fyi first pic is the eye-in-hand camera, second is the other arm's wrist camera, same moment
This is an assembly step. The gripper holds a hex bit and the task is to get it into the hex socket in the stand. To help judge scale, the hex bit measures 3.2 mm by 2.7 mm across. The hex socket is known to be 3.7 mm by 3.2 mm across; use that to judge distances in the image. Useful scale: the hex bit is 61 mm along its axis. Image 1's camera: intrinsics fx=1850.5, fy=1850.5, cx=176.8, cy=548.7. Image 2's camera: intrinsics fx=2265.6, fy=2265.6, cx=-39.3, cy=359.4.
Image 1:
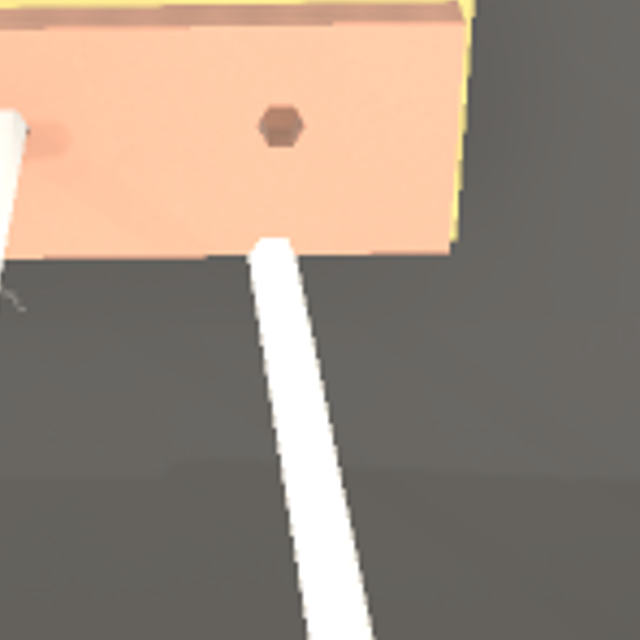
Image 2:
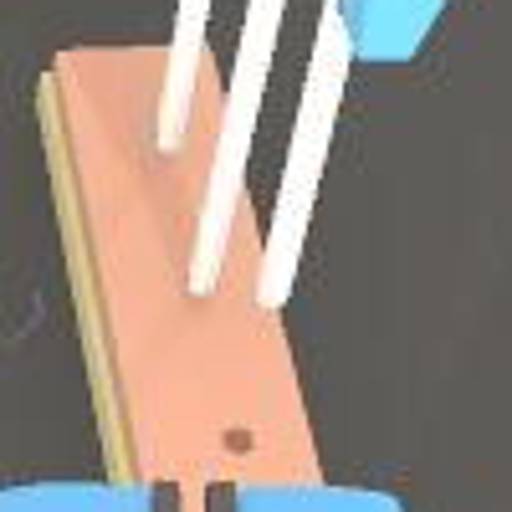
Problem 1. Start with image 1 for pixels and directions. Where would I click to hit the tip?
(271, 255)
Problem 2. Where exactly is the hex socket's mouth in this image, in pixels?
(281, 126)
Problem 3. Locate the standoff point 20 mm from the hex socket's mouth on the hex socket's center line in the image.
(293, 242)
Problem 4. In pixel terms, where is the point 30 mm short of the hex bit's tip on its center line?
(320, 525)
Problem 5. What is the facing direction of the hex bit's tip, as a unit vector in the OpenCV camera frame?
[-0.04, -0.60, 0.80]
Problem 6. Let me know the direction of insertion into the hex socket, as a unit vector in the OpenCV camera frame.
[0.00, -0.57, 0.82]
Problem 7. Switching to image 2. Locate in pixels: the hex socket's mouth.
(238, 440)
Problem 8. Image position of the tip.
(271, 296)
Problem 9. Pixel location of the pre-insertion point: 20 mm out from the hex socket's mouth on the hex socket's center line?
(271, 320)
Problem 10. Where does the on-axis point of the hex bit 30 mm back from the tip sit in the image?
(322, 90)
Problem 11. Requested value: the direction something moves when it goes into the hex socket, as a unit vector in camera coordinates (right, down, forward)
[-0.06, 0.60, 0.80]
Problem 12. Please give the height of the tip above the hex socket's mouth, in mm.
22 mm
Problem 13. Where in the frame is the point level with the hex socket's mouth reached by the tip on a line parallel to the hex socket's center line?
(234, 428)
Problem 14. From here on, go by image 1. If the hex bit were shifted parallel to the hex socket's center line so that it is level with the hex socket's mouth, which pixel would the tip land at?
(261, 126)
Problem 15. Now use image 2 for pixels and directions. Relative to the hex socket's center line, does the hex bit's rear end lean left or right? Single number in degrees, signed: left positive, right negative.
1
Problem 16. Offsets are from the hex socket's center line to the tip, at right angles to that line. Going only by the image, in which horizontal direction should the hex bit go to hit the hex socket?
Rightward
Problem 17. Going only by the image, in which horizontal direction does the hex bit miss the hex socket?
Leftward
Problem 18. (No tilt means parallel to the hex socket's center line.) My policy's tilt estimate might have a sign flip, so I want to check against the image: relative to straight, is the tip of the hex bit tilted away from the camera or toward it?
The tip is tilted away from the camera.
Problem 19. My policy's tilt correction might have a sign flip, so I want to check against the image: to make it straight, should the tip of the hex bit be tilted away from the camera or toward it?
The tip should be tilted toward the camera.
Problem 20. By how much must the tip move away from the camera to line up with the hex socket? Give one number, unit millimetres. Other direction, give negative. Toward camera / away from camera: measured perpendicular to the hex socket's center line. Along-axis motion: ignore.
-1
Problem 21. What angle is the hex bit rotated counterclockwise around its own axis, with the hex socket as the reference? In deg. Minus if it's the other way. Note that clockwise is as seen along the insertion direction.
-6
